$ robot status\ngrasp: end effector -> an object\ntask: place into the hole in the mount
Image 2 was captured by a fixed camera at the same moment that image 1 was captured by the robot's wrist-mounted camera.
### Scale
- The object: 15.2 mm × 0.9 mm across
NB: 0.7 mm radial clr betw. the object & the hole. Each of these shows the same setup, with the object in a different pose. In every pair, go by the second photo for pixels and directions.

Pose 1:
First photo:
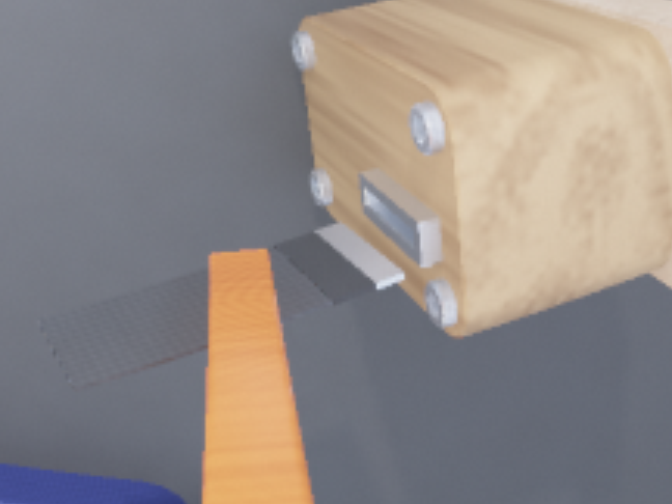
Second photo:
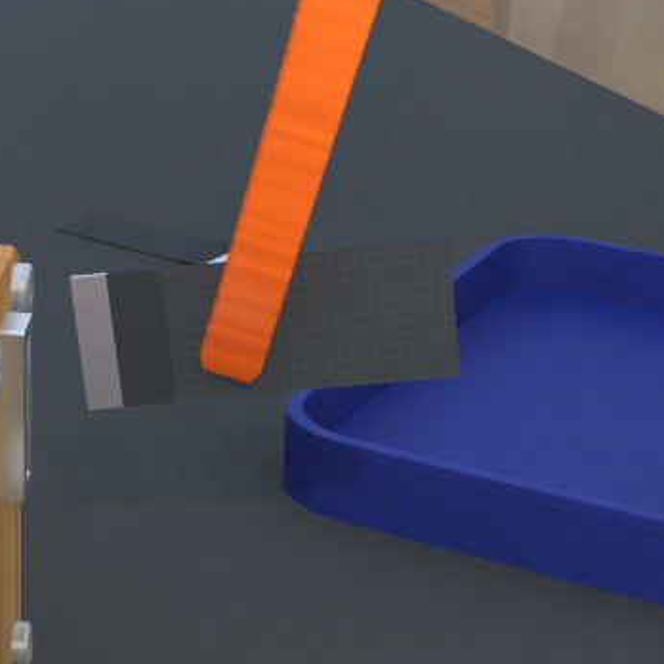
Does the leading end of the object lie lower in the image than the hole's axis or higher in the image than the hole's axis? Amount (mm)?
Higher, 7.6 mm

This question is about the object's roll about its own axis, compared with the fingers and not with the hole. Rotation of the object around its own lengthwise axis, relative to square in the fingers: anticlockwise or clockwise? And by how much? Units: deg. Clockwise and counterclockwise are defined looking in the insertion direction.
Anticlockwise, 3°

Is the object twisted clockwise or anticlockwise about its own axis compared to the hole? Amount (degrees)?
Clockwise, 6°

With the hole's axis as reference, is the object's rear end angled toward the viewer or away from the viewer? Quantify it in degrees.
Toward, 4°

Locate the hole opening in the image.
[28, 408]

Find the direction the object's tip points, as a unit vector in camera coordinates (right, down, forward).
[-0.99, 0.09, 0.12]

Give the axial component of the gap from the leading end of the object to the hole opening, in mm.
5.8 mm

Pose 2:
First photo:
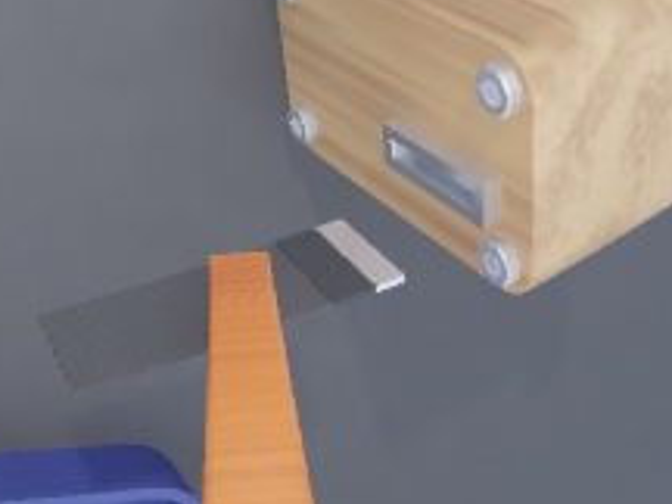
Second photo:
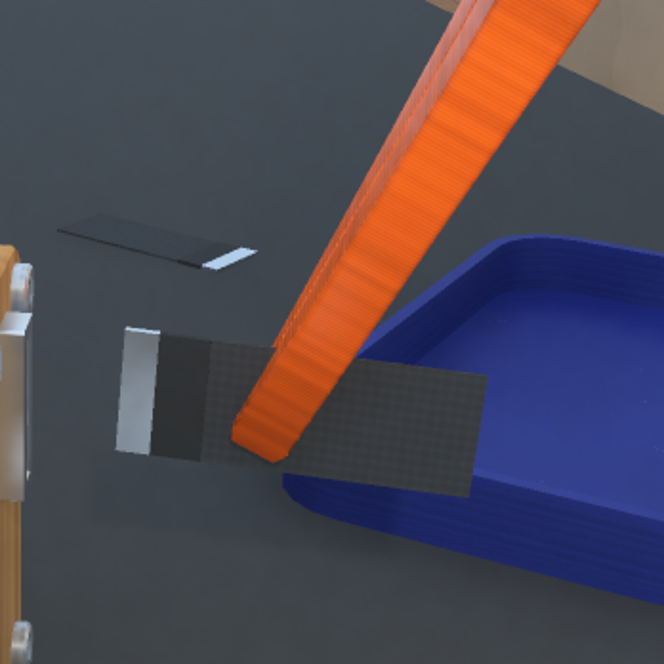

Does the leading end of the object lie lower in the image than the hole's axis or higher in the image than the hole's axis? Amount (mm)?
Higher, 2.8 mm

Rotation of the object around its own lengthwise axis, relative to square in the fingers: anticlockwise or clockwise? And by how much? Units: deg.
0°

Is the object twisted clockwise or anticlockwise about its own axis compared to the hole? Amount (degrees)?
0°

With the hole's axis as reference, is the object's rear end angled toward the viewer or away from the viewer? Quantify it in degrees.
Toward, 3°

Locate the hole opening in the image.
[28, 408]

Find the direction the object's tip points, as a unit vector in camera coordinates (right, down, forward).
[-0.99, -0.13, 0.10]

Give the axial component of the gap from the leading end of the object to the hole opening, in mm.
9.8 mm

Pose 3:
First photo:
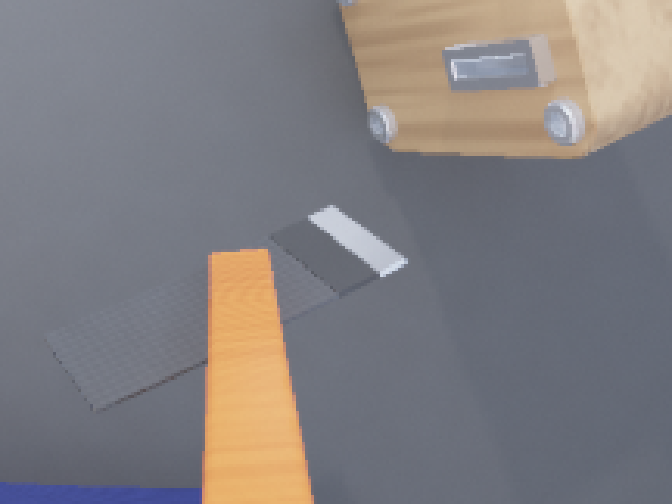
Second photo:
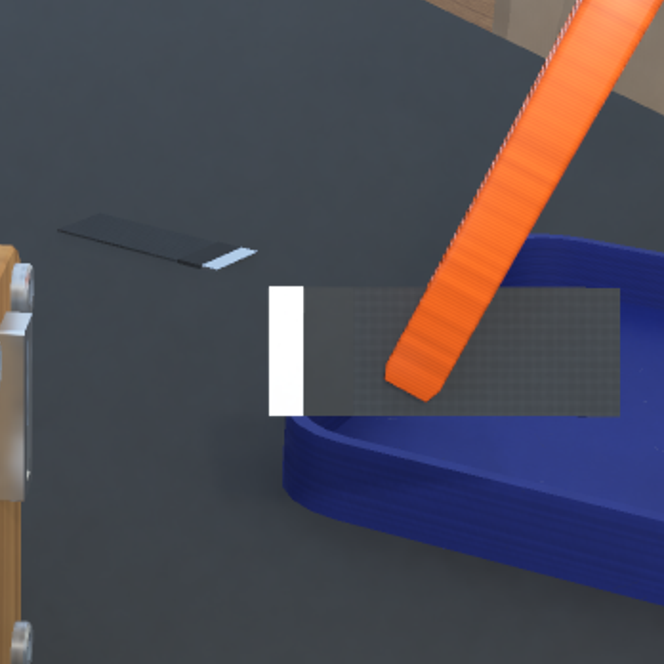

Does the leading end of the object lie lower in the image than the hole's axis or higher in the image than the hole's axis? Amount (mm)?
Higher, 8.3 mm

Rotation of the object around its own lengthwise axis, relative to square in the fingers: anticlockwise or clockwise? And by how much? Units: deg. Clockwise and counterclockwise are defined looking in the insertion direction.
Clockwise, 1°

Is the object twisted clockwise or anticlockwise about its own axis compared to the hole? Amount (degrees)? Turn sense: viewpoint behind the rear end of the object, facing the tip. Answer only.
Clockwise, 24°

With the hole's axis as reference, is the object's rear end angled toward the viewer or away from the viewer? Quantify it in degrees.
Away, 2°

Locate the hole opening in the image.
[28, 408]

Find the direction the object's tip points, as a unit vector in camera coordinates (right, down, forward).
[-1.00, 0.00, 0.02]

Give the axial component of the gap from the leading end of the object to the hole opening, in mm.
26.7 mm

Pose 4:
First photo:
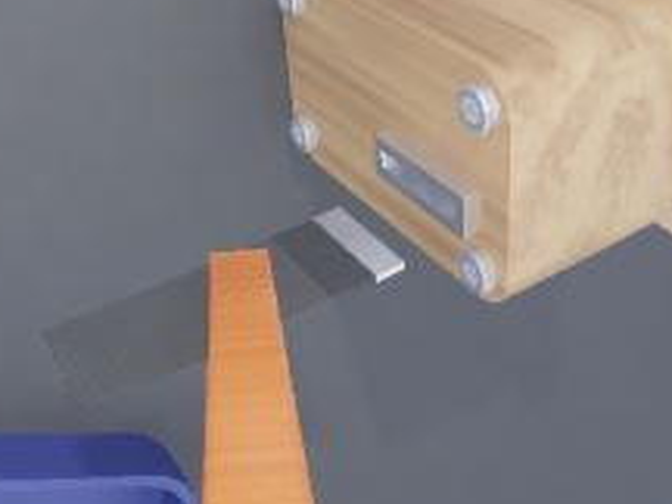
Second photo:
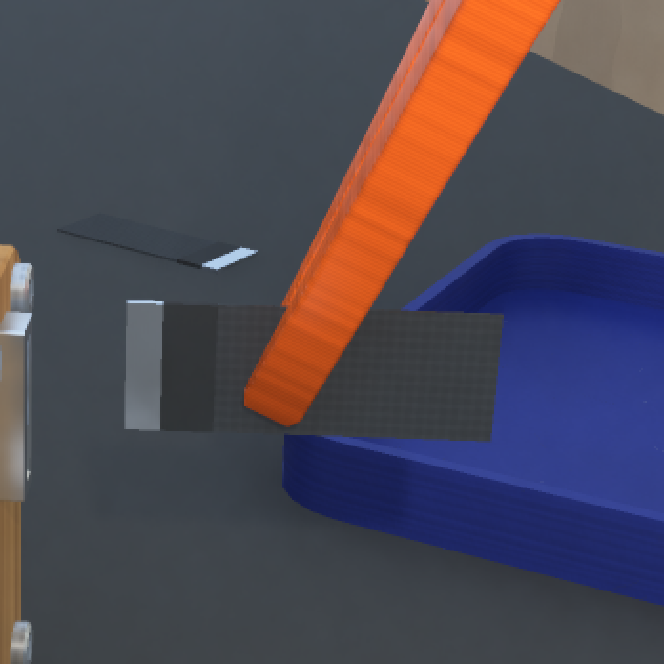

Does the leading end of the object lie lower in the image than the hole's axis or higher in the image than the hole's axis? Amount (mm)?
Higher, 5.5 mm

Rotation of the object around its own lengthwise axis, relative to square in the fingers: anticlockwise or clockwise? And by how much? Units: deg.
0°

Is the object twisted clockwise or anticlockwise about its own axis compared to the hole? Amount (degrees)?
0°

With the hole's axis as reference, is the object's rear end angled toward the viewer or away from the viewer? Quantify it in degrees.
Away, 2°

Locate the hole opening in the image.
[28, 408]

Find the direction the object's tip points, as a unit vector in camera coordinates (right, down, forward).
[-1.00, -0.04, 0.01]

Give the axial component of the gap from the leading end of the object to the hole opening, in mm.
10.9 mm

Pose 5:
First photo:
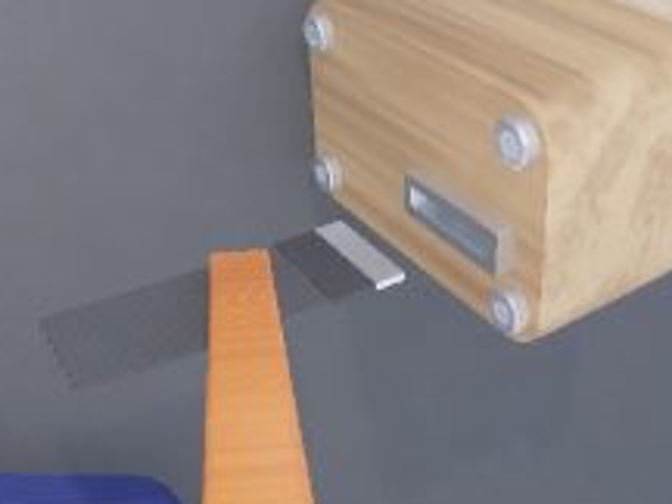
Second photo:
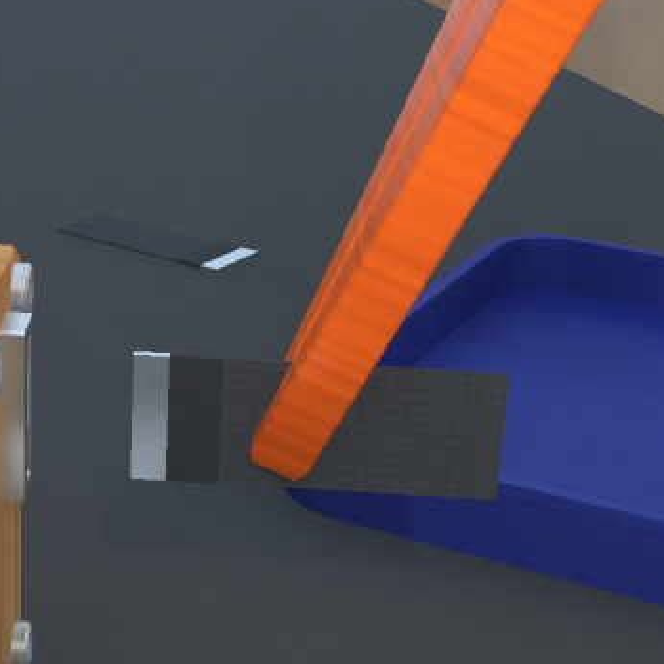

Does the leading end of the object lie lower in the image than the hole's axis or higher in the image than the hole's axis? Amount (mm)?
Lower, 0.1 mm

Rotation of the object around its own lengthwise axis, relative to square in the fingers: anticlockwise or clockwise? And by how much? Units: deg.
Anticlockwise, 2°

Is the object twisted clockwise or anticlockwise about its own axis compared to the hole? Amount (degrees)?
0°

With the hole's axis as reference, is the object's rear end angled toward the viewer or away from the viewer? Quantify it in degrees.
0°

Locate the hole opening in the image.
[28, 408]

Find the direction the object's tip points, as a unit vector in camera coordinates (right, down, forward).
[-1.00, -0.06, 0.05]

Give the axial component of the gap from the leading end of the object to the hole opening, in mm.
11.9 mm

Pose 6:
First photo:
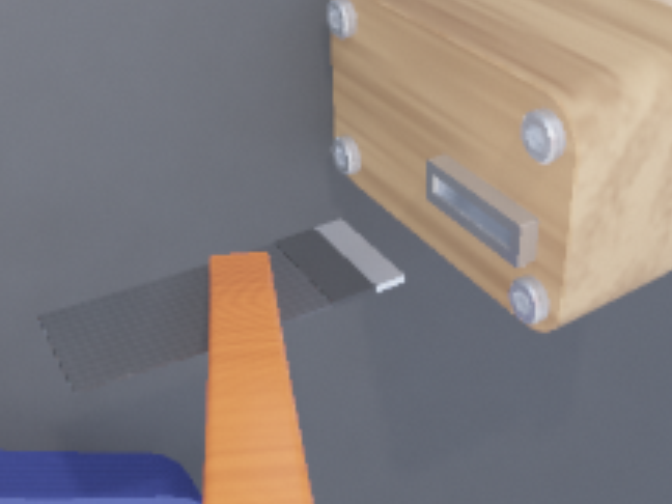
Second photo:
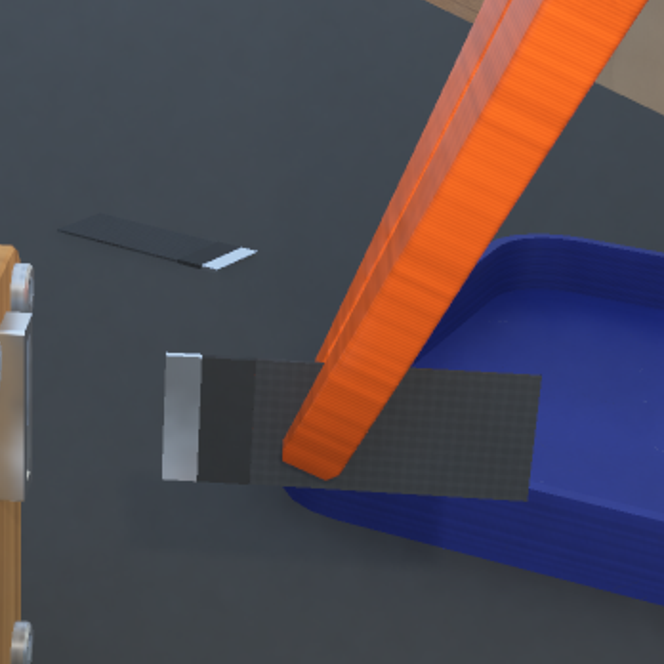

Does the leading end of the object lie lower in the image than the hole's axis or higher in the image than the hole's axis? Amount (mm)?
0.0 mm

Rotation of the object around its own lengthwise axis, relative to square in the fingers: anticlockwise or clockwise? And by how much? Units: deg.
0°

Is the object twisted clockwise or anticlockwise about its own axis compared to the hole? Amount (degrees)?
0°

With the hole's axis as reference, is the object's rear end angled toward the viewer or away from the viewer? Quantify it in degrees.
0°

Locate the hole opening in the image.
[28, 408]

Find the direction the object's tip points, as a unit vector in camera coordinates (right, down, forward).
[-1.00, -0.06, 0.05]

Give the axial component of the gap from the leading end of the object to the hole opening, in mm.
15.4 mm
